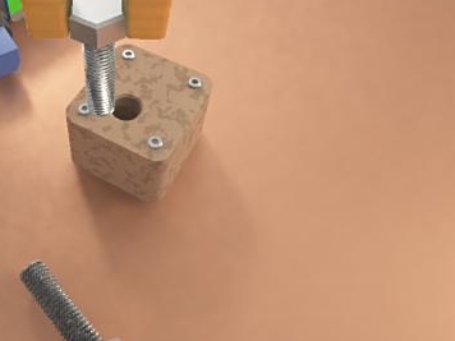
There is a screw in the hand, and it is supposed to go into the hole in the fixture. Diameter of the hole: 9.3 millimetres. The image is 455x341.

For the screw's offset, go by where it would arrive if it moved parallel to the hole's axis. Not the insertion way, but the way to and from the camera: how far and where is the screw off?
6.0 mm too close to the camera
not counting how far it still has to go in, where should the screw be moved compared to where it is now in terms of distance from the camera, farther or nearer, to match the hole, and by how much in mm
farther, 6.0 mm
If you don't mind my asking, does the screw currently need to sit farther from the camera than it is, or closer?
farther
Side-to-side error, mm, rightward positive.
-7.3 mm
